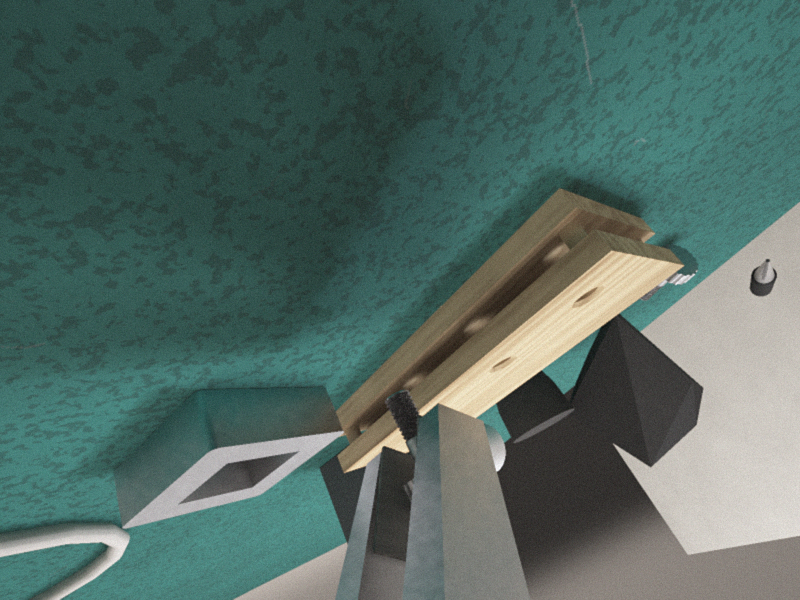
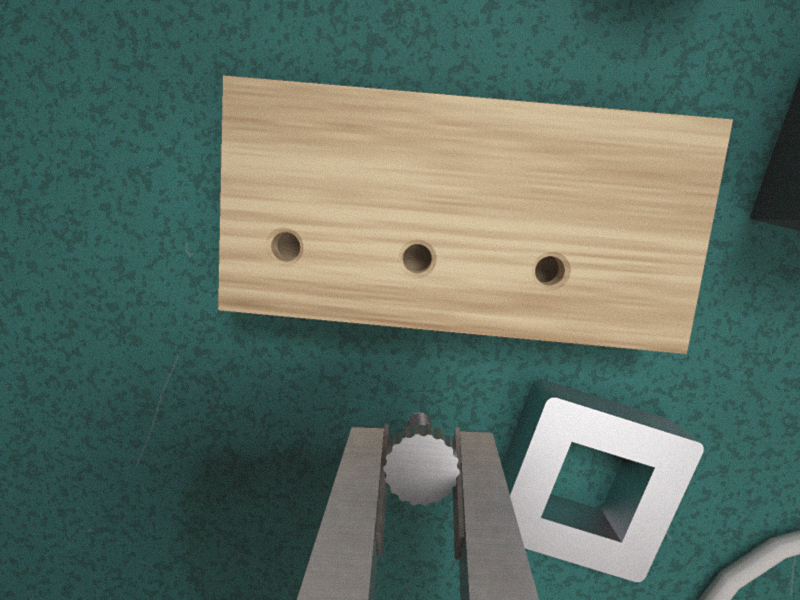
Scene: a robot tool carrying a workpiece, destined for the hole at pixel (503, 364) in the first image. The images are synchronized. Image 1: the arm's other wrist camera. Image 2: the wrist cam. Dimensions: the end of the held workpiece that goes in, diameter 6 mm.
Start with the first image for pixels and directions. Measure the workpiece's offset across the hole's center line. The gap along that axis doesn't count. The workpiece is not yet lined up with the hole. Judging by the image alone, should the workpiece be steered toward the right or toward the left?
Toward the right
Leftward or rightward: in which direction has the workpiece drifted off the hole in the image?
Leftward
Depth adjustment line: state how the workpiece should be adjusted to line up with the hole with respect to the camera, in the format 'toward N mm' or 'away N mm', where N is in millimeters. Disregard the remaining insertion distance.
away 28.4 mm
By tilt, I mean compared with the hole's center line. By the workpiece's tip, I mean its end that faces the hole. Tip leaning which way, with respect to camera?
Toward the camera.
